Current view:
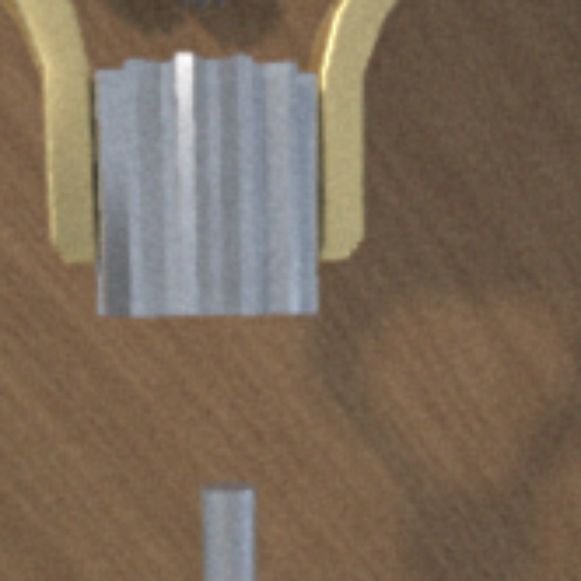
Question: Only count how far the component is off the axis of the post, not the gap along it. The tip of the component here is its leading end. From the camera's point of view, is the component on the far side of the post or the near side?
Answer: The far side
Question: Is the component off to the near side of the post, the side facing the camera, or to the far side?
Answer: far
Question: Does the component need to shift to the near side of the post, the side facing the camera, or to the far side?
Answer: near
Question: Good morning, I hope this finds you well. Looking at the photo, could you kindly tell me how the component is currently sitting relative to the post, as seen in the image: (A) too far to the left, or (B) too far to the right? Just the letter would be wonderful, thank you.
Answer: A
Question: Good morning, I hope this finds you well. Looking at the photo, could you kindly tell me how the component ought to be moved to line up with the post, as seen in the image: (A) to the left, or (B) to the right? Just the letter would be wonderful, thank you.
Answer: B
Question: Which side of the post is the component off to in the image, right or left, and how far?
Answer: Left, 1.6 mm
